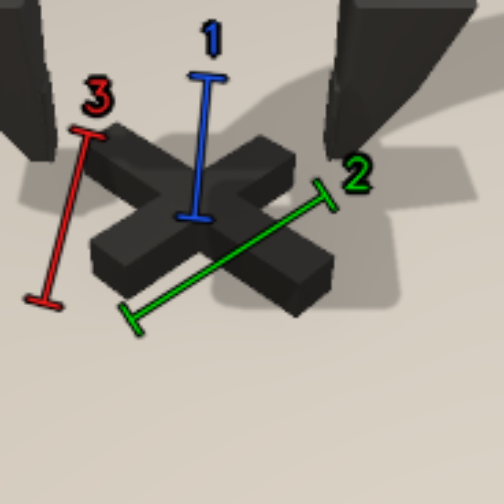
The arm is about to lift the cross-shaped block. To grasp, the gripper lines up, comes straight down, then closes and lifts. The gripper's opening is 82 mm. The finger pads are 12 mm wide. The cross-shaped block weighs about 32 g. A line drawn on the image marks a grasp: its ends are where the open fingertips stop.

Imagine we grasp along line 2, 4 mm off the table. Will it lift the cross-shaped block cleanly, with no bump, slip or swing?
Yes.
